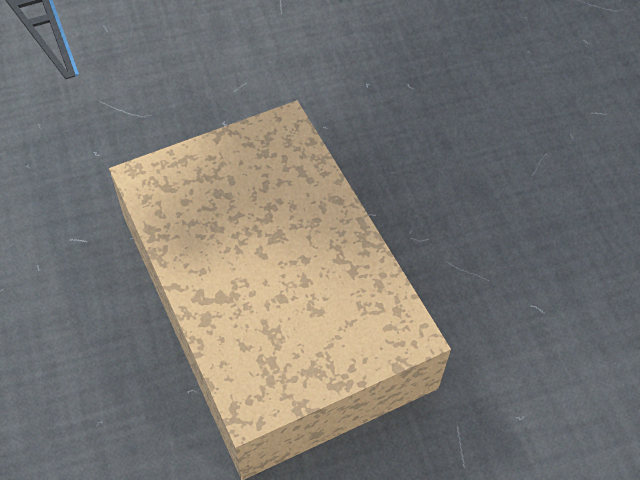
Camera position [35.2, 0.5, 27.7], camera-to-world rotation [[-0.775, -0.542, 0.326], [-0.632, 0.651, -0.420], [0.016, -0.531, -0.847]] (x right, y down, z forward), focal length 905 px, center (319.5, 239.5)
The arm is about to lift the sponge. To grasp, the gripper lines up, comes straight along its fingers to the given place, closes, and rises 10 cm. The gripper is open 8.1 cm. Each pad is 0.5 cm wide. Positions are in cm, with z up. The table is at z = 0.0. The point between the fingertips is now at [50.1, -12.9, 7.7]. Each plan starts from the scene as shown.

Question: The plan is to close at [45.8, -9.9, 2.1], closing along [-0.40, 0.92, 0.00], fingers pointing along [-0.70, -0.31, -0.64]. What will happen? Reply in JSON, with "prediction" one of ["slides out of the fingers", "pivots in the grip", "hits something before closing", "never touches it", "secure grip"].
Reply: {"prediction": "hits something before closing"}

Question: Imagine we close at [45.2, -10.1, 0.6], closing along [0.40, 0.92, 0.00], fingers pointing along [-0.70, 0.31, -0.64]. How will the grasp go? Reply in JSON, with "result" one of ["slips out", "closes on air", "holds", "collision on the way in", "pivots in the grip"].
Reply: {"result": "holds"}

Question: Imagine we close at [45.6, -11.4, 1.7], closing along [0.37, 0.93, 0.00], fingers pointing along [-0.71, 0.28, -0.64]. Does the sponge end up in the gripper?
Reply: No

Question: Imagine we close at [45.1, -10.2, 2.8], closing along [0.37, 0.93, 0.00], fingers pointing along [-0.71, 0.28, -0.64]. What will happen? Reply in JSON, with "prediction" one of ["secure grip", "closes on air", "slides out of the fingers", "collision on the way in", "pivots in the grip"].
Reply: {"prediction": "secure grip"}

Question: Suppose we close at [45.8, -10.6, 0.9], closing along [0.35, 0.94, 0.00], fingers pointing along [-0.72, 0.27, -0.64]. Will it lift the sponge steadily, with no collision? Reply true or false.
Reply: true

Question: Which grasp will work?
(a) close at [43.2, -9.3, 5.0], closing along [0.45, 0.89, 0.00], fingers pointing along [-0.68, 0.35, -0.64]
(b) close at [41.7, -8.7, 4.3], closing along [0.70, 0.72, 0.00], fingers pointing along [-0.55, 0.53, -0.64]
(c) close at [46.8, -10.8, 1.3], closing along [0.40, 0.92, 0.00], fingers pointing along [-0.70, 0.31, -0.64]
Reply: (c)

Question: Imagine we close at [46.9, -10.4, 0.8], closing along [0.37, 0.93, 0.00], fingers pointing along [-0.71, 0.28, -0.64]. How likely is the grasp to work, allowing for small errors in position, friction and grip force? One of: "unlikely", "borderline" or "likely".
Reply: borderline

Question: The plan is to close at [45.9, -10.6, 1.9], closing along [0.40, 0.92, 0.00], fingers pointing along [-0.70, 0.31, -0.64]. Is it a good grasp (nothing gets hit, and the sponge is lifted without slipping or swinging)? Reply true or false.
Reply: true
